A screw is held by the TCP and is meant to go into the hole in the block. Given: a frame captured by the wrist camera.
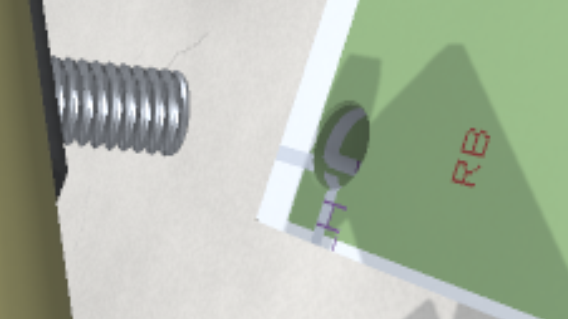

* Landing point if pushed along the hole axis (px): [355, 177]

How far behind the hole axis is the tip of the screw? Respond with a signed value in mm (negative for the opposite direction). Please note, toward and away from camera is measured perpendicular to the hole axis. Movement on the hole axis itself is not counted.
-4

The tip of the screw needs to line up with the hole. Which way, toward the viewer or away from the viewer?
Away
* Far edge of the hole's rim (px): [314, 137]

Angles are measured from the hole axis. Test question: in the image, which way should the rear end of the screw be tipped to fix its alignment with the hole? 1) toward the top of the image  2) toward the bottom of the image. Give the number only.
1

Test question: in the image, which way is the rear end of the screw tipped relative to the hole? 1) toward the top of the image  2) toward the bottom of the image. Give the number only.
2

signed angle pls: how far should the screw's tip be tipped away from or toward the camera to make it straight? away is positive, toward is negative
+7.5°

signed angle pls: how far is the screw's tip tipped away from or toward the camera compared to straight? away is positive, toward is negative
-7.5°
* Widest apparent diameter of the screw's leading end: 85 px
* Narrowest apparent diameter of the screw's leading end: 28 px
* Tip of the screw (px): [176, 113]

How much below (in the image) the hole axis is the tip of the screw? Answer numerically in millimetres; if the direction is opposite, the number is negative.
+2

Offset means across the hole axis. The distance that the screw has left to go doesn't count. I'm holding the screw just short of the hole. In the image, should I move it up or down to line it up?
up
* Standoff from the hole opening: 19 mm
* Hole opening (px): [338, 145]
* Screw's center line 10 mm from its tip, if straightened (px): [77, 78]
